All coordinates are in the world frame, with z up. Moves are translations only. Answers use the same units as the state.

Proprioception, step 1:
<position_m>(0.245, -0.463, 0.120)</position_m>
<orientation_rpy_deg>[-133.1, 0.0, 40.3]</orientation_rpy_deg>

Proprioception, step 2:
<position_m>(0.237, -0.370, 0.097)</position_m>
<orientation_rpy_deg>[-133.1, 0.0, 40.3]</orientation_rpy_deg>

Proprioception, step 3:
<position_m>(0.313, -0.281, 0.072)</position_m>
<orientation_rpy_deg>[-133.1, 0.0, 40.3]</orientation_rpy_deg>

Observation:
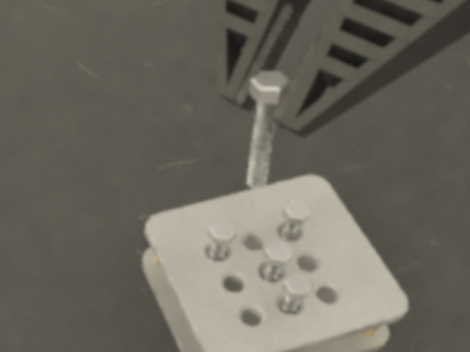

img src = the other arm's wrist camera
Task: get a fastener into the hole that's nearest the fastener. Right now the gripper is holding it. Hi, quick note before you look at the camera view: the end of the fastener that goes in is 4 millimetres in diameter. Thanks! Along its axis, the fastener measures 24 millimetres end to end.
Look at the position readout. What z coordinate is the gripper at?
0.072
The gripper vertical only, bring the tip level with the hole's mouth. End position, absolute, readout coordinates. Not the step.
(0.313, -0.281, 0.033)
